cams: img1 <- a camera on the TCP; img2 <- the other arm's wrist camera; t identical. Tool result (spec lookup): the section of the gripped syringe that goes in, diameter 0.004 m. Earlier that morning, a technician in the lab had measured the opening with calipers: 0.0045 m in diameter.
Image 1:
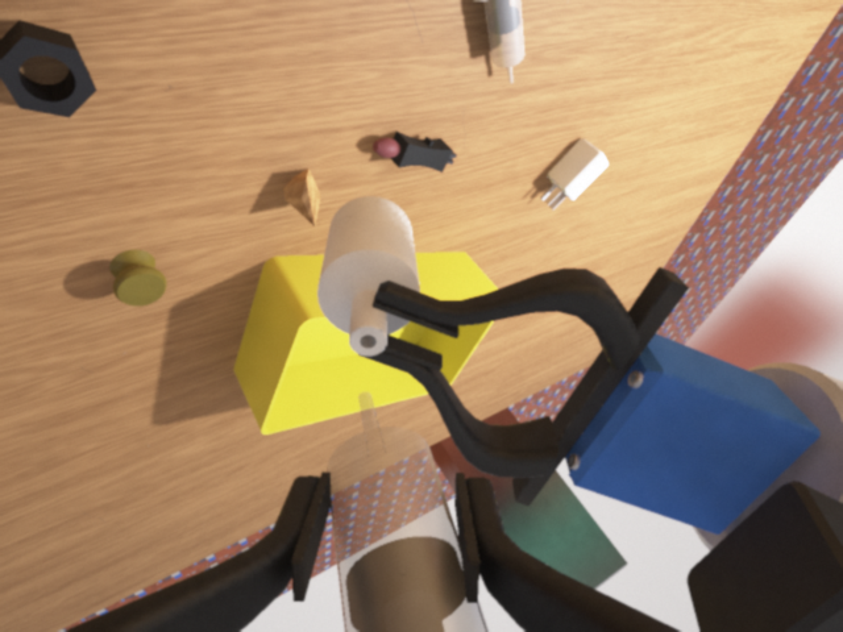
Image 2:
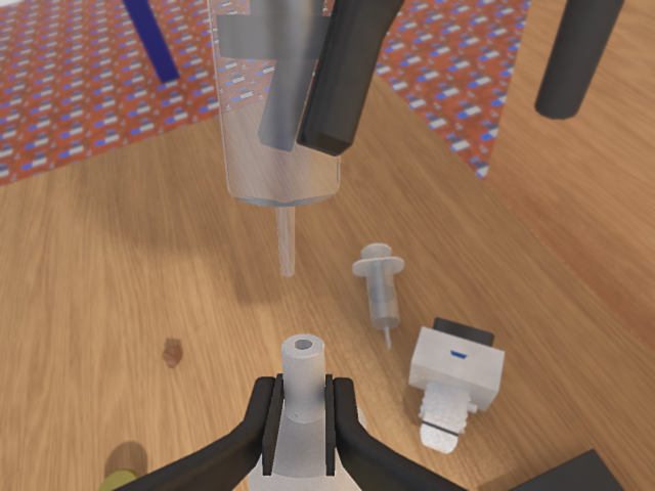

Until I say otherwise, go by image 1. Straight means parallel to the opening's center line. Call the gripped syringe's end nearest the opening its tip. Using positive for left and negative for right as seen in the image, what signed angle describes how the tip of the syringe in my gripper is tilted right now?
10°

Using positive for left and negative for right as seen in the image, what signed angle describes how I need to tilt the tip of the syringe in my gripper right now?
-10°

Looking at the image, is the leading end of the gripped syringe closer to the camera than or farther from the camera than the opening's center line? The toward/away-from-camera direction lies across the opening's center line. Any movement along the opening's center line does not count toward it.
farther

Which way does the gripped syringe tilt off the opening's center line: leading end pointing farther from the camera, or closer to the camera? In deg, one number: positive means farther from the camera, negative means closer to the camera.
-2

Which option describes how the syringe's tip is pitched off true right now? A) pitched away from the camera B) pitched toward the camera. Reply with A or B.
B

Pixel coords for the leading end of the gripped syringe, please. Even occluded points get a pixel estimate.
(364, 396)

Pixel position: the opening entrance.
(368, 341)

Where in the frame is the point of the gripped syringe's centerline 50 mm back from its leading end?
(408, 599)

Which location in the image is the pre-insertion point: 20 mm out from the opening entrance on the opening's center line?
(366, 389)

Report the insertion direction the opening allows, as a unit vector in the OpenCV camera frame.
[-0.07, -0.54, 0.84]

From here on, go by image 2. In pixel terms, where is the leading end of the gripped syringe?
(287, 272)

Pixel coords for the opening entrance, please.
(302, 344)

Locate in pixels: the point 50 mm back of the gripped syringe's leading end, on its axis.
(277, 23)

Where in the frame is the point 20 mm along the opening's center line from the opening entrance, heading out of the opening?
(300, 268)

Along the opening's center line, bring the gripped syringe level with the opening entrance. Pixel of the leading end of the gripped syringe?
(291, 345)

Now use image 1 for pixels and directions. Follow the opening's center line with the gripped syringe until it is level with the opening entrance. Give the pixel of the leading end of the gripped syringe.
(366, 349)
